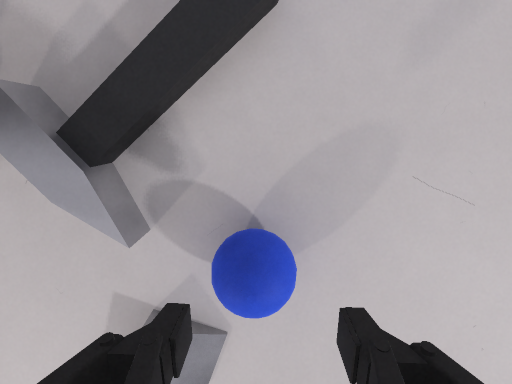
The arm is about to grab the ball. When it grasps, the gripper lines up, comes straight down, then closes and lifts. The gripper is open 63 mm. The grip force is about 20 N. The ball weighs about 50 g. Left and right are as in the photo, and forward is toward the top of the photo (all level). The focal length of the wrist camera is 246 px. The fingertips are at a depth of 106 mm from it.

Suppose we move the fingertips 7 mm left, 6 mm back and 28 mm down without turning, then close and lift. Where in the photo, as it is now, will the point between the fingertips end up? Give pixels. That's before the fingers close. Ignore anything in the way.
[251, 291]

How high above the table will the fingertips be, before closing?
50 mm

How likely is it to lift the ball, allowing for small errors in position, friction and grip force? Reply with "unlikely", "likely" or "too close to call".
unlikely
